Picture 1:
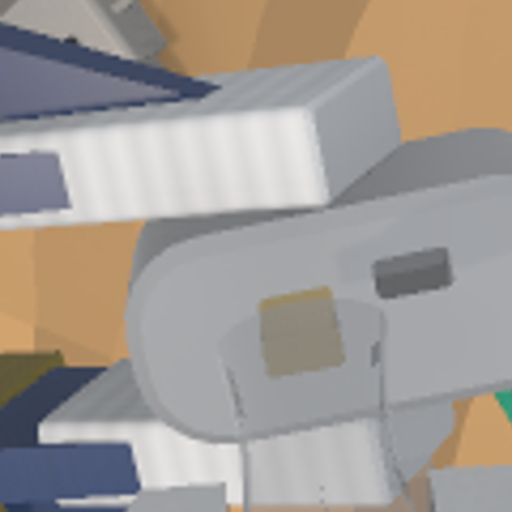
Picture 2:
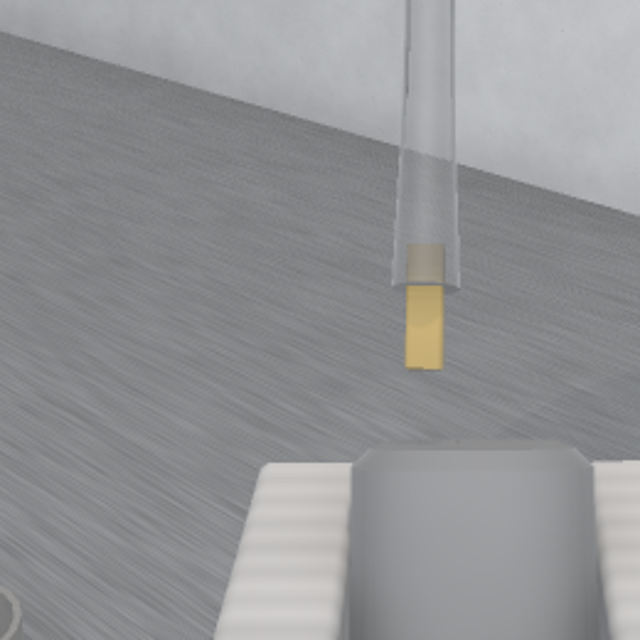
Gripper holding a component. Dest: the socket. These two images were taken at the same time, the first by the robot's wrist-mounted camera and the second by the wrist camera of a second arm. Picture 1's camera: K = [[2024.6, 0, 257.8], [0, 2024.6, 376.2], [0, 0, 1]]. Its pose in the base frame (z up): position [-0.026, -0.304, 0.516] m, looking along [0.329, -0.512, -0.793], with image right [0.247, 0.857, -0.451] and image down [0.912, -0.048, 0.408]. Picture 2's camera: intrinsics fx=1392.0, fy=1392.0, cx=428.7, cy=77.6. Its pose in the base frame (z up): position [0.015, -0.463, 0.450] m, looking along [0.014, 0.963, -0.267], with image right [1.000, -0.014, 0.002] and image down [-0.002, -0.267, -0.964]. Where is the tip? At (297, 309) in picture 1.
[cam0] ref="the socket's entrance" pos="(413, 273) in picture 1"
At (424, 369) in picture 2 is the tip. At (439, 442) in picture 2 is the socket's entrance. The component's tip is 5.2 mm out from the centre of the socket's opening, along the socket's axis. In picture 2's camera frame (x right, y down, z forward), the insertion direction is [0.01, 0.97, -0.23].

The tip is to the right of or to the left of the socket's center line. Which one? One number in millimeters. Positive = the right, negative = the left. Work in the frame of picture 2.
-1.0
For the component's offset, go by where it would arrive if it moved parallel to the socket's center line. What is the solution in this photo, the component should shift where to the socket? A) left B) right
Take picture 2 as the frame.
B
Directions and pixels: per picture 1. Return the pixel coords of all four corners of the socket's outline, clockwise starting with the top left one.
(370, 261), (447, 245), (455, 285), (378, 301)
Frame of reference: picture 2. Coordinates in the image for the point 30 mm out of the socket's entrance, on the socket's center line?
(436, 60)
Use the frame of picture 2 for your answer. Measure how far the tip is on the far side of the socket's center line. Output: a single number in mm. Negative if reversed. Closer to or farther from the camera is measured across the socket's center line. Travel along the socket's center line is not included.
-8.3
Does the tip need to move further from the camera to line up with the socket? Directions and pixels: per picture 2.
Yes
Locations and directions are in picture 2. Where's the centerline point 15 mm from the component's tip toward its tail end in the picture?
(427, 162)
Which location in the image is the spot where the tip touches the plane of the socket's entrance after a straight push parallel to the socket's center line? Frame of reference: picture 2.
(425, 445)
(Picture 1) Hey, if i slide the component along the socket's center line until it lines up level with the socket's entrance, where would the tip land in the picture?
(295, 287)
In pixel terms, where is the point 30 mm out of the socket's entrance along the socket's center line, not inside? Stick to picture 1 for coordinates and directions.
(460, 425)
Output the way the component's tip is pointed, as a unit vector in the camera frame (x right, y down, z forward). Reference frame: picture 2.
[-0.01, 0.97, -0.23]
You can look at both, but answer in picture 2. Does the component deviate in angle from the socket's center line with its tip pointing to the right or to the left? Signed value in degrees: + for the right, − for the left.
-1
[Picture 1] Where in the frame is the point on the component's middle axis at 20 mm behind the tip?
(312, 418)
